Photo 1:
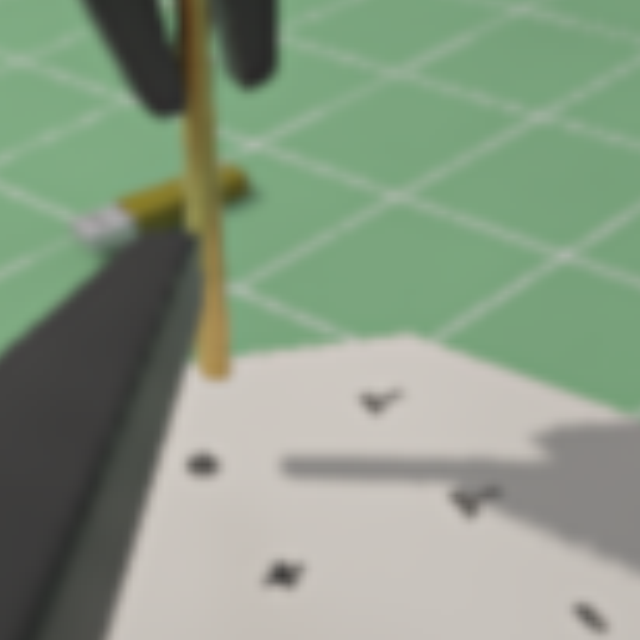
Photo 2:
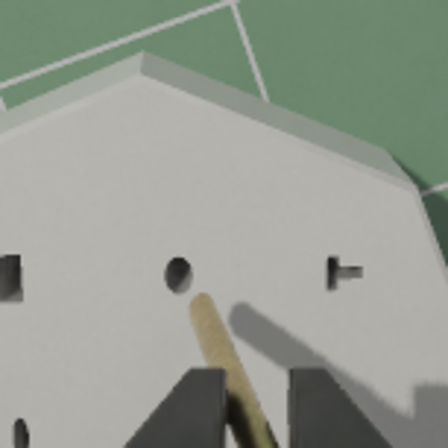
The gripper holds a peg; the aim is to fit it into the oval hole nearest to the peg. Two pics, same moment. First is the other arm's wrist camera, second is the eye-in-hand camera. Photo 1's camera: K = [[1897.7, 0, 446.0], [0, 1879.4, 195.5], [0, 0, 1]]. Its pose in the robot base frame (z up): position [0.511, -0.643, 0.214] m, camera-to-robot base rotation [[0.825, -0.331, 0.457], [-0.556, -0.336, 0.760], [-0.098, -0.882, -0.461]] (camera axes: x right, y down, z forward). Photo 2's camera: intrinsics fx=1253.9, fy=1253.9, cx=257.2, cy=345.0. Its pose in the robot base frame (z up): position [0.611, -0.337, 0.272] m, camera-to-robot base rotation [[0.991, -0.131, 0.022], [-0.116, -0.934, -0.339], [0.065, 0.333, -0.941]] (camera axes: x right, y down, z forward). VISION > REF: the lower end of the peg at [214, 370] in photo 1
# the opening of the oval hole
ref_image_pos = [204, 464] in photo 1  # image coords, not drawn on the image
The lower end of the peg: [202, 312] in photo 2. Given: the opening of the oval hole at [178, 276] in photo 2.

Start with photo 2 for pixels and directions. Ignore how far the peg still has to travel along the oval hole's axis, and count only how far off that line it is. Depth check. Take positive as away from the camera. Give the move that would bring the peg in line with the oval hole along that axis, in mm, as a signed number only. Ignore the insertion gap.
-1.9
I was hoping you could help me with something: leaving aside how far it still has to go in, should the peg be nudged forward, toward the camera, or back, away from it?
forward
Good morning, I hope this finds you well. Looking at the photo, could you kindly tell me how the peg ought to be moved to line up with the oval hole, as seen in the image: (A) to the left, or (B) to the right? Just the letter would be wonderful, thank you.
A
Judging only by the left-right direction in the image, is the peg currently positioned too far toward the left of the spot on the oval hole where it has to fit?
No
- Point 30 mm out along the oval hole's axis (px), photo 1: [173, 306]
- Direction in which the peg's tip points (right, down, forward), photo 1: [0.01, 0.91, 0.42]
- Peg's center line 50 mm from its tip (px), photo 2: [246, 419]
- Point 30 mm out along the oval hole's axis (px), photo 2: [180, 325]
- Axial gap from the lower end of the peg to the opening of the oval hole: 17.5 mm
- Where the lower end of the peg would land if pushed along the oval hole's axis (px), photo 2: [200, 284]
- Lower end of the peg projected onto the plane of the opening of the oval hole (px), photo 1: [231, 461]
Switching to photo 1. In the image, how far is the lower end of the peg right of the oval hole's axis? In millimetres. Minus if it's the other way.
+4.4
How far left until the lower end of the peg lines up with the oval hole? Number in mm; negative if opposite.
+4.4
